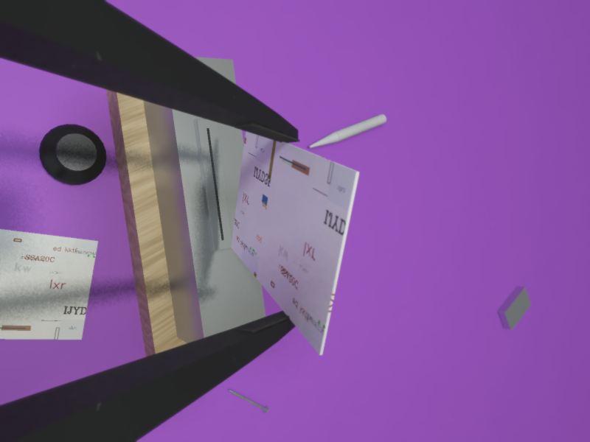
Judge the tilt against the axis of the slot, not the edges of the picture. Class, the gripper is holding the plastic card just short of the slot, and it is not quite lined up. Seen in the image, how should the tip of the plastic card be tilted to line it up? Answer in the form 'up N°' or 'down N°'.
down 16.8°

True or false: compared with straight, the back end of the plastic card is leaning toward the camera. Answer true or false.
true

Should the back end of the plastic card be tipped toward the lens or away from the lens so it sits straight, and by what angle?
Away from the lens, 11.1°

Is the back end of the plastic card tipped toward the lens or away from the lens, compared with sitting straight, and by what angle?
Toward the lens, 11.1°

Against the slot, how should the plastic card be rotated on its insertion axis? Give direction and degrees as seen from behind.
Anticlockwise 8.2°

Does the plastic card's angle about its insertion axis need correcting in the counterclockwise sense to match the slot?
Yes.

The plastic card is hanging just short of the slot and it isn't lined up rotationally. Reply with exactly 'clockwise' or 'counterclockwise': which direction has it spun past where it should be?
clockwise

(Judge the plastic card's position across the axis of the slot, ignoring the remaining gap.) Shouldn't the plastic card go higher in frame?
Yes
